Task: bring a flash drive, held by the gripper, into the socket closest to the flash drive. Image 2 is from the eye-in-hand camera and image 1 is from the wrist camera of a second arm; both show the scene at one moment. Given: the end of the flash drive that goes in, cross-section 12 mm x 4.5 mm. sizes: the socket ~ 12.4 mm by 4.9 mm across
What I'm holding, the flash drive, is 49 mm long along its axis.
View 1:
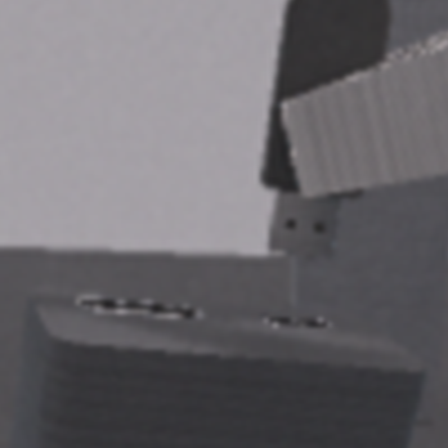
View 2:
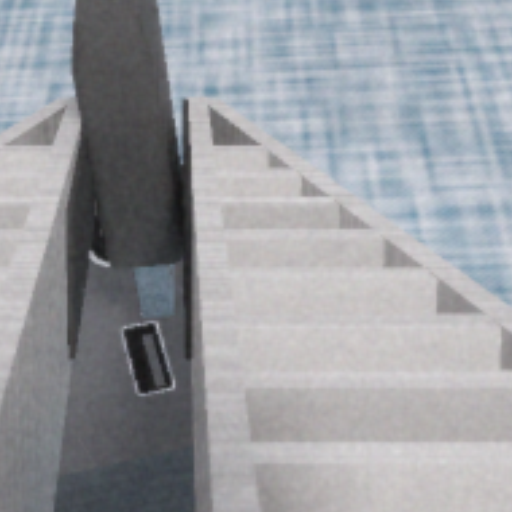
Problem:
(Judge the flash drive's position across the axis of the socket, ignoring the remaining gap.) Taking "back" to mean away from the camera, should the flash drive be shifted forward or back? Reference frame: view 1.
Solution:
forward
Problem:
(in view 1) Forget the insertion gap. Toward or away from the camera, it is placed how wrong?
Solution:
Too far away from the camera
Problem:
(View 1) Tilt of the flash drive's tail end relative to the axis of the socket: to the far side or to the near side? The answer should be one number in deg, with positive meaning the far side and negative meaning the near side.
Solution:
-4
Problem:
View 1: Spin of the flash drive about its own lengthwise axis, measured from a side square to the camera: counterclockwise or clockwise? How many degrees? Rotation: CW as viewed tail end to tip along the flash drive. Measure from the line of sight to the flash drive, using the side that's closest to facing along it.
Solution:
Hard to tell from this view: probably between 5° clockwise and 28° counterclockwise. I'd look again from closer, or from another side.
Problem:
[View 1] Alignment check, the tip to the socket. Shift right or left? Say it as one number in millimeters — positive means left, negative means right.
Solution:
-2
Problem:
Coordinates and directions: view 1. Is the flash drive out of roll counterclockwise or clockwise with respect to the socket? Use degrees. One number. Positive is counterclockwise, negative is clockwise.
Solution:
-13
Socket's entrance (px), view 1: (297,322)
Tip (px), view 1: (299,253)
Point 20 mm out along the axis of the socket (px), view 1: (317,217)
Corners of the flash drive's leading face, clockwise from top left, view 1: (266,247), (330,253), (332,259), (268,252)
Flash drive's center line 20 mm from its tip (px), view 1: (316,145)
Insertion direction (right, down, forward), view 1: [-0.12, 0.92, 0.36]
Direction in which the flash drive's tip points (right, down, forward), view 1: [-0.08, 0.90, 0.42]
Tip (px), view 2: (158,286)
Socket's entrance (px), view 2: (147,357)
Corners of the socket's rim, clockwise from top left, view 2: (122,329), (154,322), (173,387), (139,394)
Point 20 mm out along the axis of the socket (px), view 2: (137,258)
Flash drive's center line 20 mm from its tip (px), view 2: (139,176)
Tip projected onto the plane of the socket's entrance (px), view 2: (163,347)
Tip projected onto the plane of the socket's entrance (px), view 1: (286,318)
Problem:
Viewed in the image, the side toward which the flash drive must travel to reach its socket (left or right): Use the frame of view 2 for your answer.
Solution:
Left
